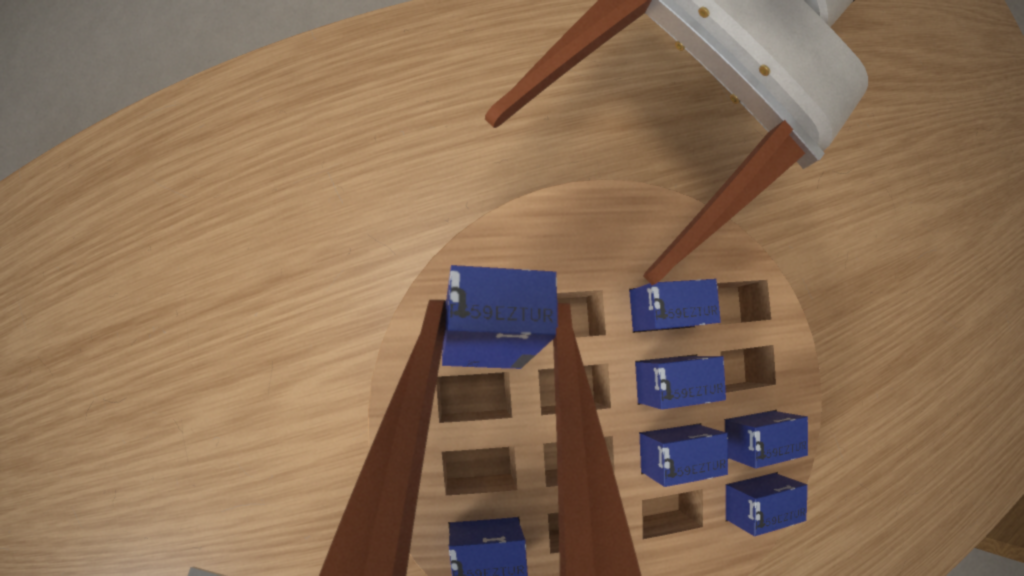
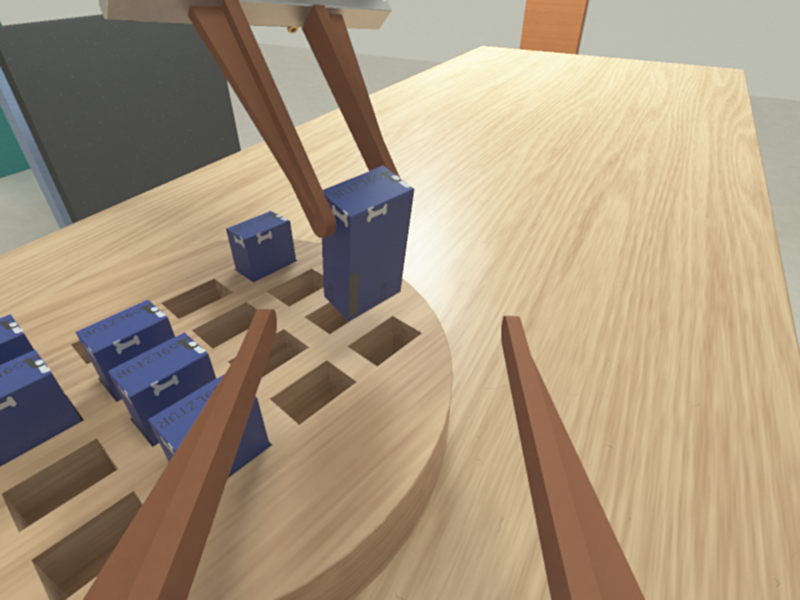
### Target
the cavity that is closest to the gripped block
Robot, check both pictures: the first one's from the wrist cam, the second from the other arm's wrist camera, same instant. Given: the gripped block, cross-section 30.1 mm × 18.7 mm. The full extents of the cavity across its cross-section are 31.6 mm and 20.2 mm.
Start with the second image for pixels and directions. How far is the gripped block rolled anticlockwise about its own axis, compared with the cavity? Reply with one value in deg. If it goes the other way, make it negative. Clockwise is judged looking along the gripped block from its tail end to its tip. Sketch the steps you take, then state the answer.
Across its tip, its midline runs from [336, 309] to [387, 280]
Matched to the cavity, that would run from [338, 311] to [385, 278]
So it's rolled about 6° clockwise
Final answer: -6
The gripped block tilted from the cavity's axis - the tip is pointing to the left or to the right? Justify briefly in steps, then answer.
Tip at [362, 294]
50 mm back along its center line: [367, 206]
If it were straight, that would be at [357, 192]
The difference has a component of 9.8 px to the right
At about 2.58 px/mm, that's 9.8 / 2.58 = 3.8 mm
Its tail end leans asin(3.8 / 50) = 4° that way, so its tip points to the left
Final answer: left
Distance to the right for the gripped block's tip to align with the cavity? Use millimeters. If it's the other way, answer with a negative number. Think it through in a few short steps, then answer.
Tip at [362, 294], cavity at [385, 339]
Gap along the axis ≈ 24.3 mm
Pushed straight in, it lands at [365, 334]
Its miss has a component of 20.2 px to the left
Scale that way ≈ 2.06 px/mm
Offset = 20.2 / 2.06 = 9.8 mm
Final answer: 9.8
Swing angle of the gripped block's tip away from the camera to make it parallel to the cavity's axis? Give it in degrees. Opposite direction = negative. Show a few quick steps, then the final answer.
Tip at [362, 294]
50 mm back along its center line: [367, 206]
If it were straight, that would be at [357, 192]
The difference has a component of 11.0 px nearer to the camera
At about 1.11 px/mm, that's 11.0 / 1.11 = 9.9 mm
Its tail end leans asin(9.9 / 50) = 11° that way, so its tip points further from the camera
Final answer: -11
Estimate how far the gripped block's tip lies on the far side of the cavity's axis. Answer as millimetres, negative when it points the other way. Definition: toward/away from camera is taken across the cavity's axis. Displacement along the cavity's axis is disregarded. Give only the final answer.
4.4
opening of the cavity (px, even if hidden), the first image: [468, 321]
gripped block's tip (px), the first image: [482, 343]
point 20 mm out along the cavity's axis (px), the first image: [469, 319]
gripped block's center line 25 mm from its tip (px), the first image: [489, 328]
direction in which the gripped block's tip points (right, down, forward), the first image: [-0.16, 0.31, 0.94]
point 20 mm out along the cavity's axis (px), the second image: [384, 306]
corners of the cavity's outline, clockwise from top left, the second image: [347, 346], [392, 315], [422, 333], [377, 366]
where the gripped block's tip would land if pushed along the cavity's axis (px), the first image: [479, 344]
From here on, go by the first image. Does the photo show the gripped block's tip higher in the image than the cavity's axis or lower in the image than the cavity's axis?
lower
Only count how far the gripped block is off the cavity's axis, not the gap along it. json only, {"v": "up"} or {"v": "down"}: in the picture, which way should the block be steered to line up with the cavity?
{"v": "up"}
